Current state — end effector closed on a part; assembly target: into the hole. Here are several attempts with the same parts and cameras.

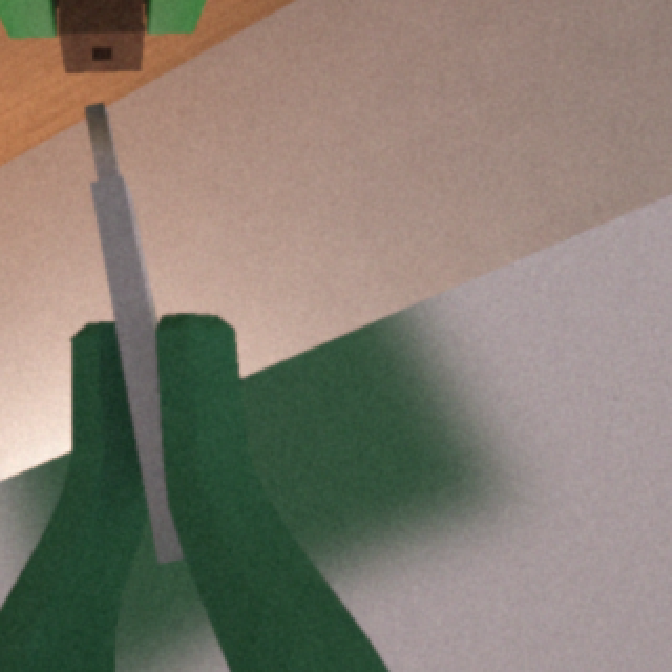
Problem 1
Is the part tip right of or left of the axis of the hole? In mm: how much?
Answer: Left, 1 mm

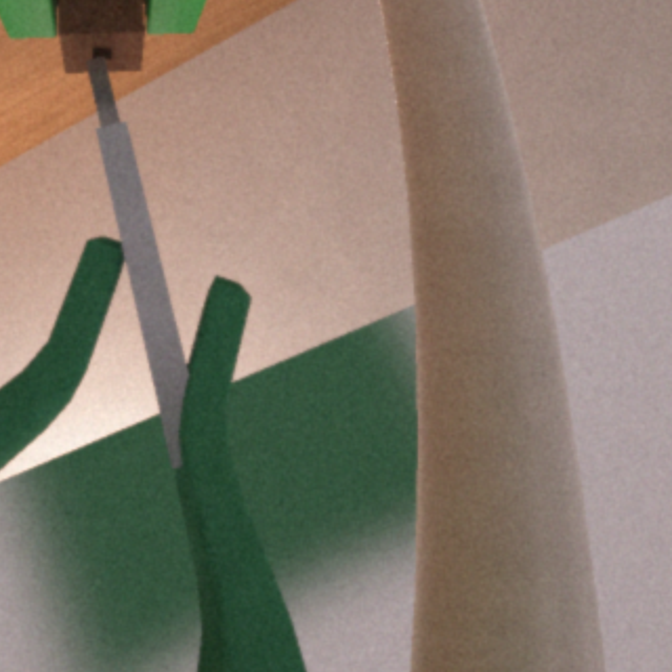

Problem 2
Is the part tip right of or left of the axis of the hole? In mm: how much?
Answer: Left, 1 mm

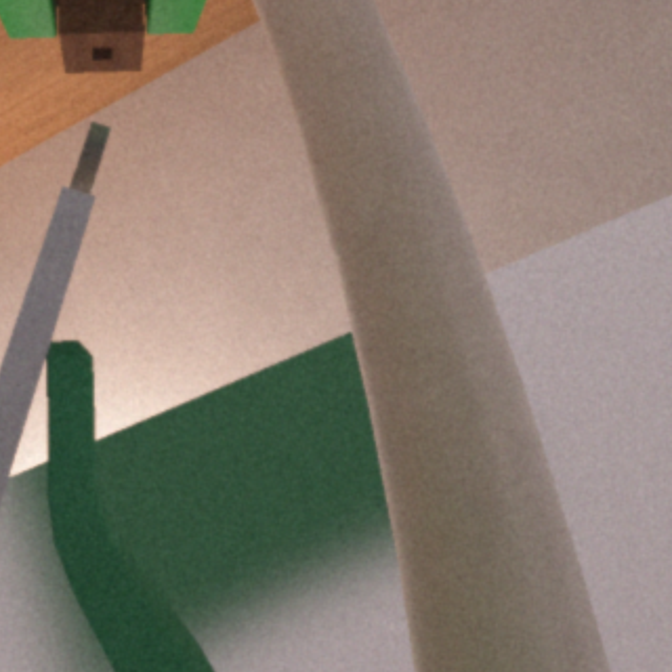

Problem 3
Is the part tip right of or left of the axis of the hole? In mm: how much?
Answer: Left, 1 mm

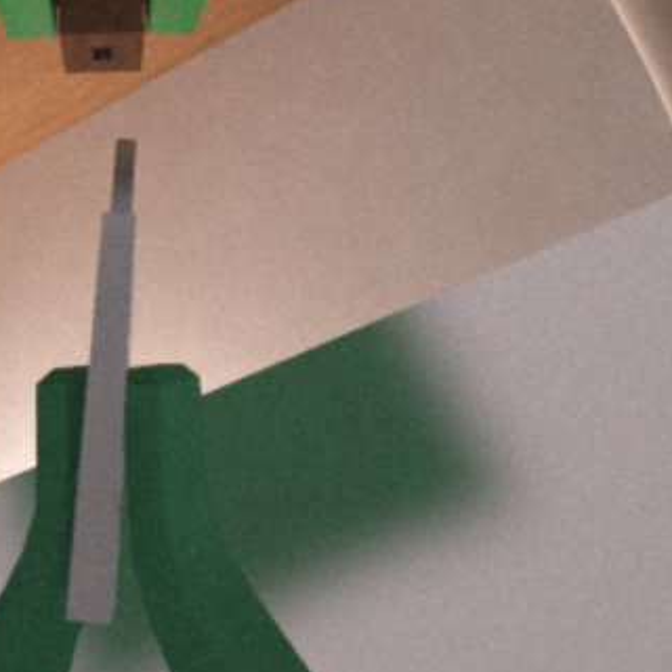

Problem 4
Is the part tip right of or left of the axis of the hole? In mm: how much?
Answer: Right, 4 mm

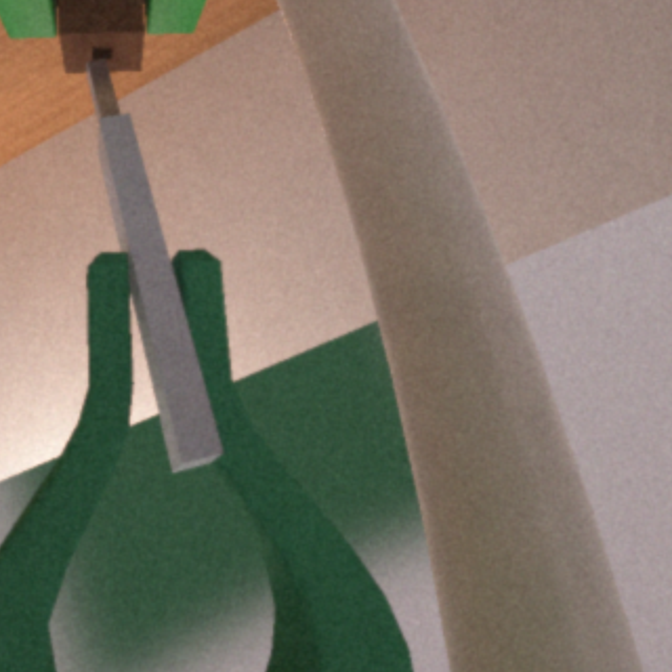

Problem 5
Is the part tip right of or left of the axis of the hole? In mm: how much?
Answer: Left, 1 mm

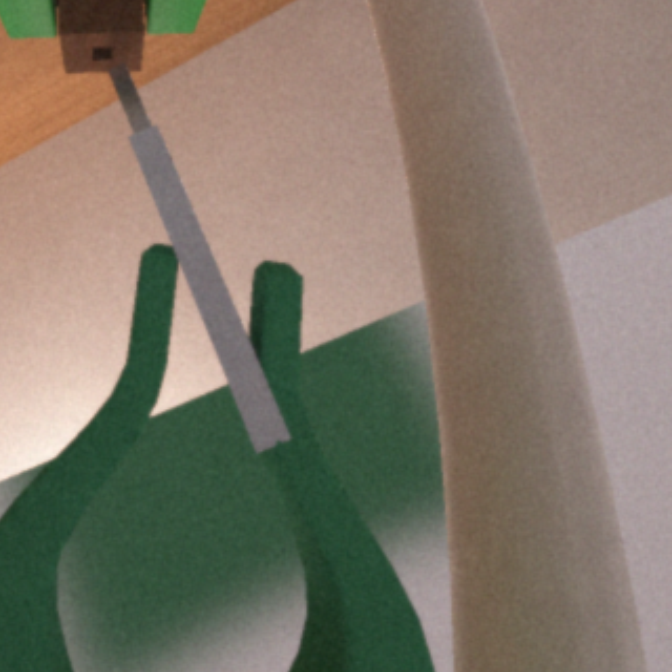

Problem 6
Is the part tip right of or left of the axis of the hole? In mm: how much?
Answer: Right, 3 mm

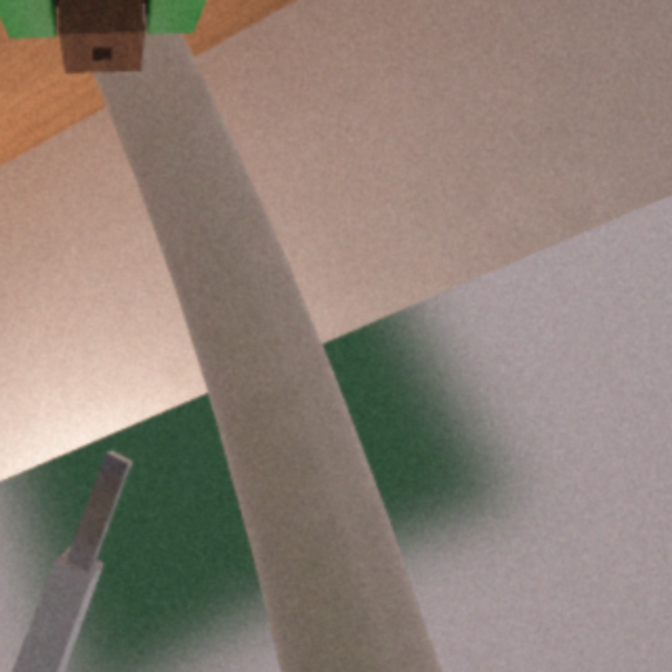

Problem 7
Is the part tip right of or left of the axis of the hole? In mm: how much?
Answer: Right, 1 mm

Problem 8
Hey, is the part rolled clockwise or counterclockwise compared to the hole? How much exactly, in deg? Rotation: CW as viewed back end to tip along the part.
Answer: Counterclockwise, 8°

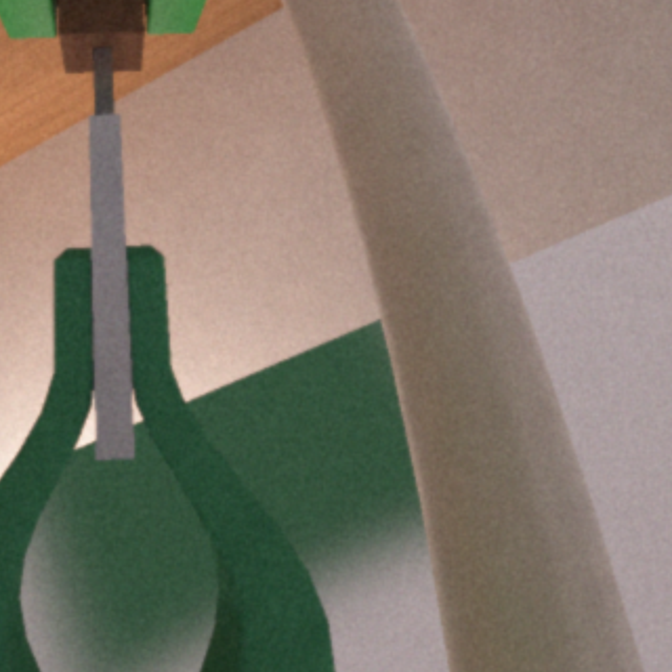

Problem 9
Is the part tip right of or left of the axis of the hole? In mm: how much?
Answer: 0 mm
